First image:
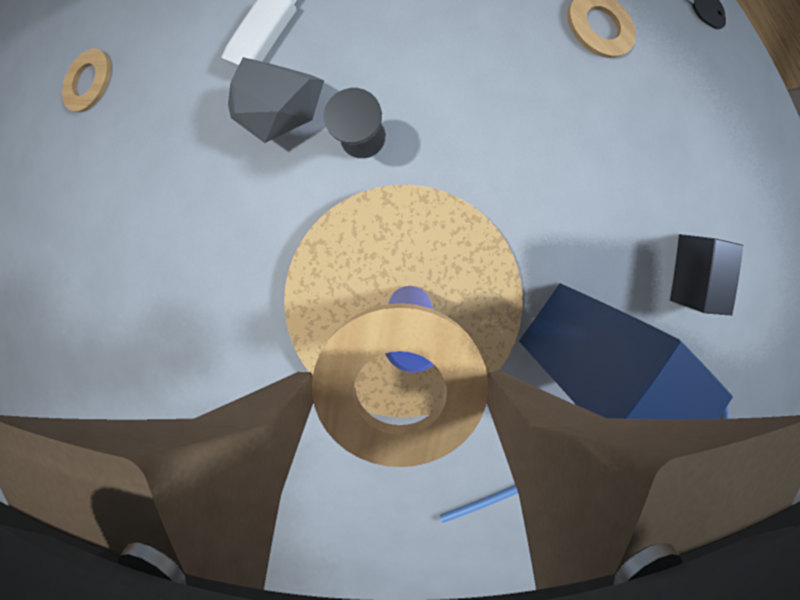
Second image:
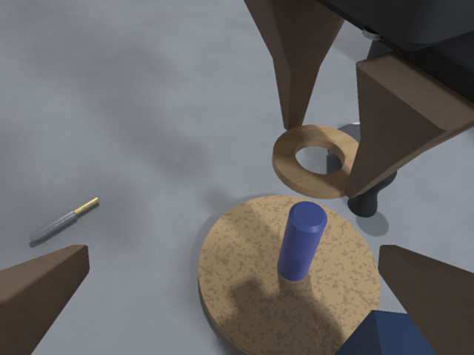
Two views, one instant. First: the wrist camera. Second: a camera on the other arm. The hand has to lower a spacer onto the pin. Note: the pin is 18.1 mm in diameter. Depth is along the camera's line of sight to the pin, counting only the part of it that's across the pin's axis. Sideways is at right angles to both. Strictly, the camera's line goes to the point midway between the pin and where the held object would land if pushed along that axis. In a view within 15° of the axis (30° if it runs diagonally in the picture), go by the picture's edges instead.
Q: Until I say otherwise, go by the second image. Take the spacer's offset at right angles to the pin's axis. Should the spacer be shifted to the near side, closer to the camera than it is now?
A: Yes
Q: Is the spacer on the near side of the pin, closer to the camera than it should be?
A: No
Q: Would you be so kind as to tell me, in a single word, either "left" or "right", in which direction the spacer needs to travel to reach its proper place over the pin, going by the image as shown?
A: right
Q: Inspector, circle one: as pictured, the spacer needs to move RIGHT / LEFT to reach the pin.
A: Right
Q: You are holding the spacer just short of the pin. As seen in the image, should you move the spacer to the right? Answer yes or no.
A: Yes
